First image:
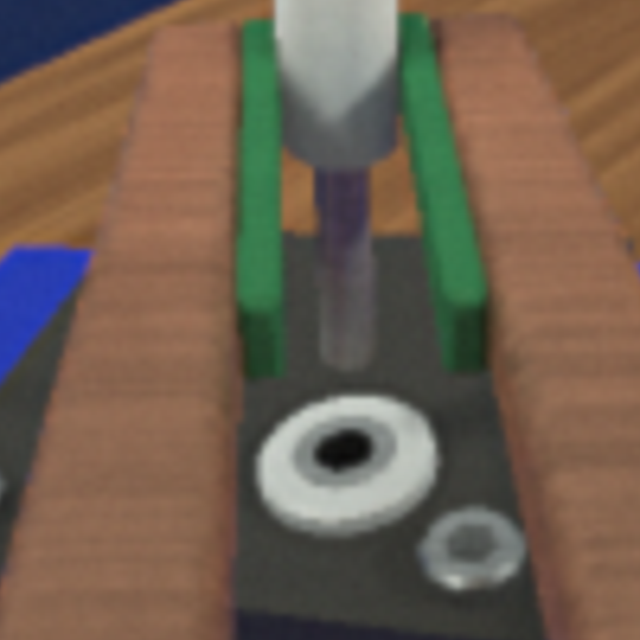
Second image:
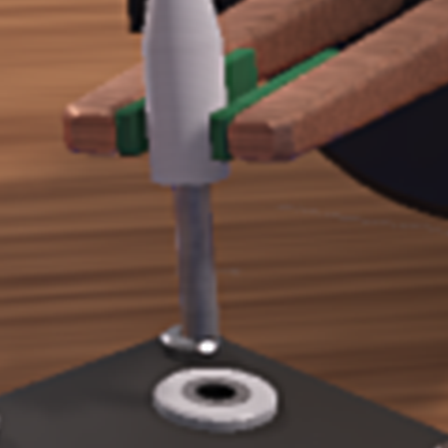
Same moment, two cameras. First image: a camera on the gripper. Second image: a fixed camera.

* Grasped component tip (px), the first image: [348, 358]
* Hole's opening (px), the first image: [344, 450]
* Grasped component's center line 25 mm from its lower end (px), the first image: [337, 47]
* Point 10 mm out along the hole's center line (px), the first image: [319, 328]
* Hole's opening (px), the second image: [216, 392]
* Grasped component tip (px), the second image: [201, 339]
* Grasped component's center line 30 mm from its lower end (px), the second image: [183, 64]
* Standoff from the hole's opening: 6.4 mm
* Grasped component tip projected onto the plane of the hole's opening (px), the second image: [198, 393]
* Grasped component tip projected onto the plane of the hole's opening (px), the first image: [364, 435]
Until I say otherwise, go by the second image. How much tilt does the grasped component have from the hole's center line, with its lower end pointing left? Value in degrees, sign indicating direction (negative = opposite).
-6.4
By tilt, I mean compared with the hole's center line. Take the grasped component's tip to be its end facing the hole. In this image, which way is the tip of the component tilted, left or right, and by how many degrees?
Right, 6.4 degrees
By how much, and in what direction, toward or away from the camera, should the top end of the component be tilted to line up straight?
7.0° toward the camera
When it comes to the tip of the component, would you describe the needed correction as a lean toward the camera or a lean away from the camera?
Away
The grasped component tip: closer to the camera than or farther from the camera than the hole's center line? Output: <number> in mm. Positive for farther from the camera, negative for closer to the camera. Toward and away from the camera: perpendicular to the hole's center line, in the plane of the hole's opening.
-0.6
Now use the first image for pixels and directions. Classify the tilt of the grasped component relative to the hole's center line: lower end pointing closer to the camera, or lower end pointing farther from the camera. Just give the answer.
Farther
